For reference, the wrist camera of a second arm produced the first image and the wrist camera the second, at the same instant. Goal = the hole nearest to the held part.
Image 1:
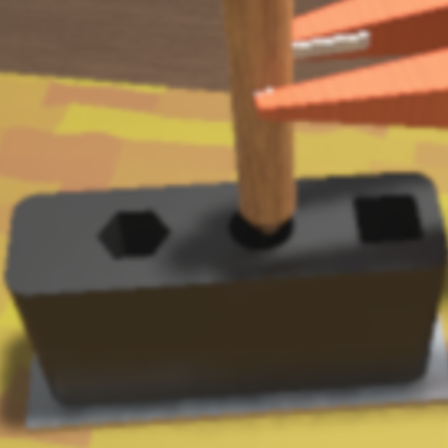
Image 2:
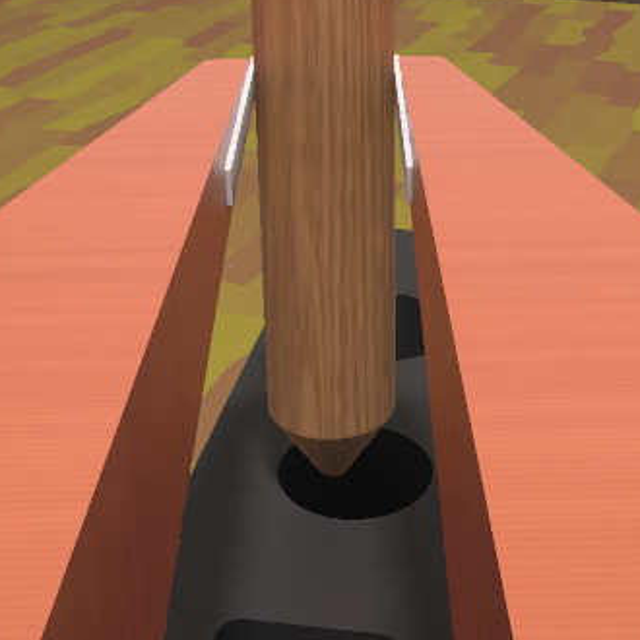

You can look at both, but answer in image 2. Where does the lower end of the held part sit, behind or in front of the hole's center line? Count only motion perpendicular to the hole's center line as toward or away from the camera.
in front
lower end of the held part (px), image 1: (268, 228)
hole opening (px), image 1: (261, 226)
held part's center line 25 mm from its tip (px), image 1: (265, 170)
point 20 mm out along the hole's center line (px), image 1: (259, 180)
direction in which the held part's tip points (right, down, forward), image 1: [0.01, 0.54, 0.84]
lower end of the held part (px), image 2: (333, 467)
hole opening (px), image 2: (355, 469)
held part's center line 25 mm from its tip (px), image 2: (329, 311)
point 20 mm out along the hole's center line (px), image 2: (353, 347)
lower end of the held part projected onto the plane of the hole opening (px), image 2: (333, 476)
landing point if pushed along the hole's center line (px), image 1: (268, 231)
